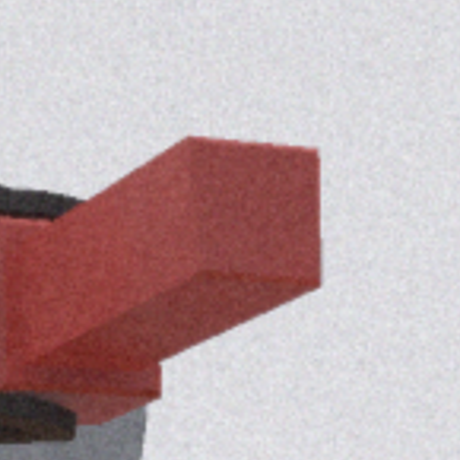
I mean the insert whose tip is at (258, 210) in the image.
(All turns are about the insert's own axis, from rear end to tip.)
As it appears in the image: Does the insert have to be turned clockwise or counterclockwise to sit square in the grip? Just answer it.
clockwise

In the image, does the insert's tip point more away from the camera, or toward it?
toward
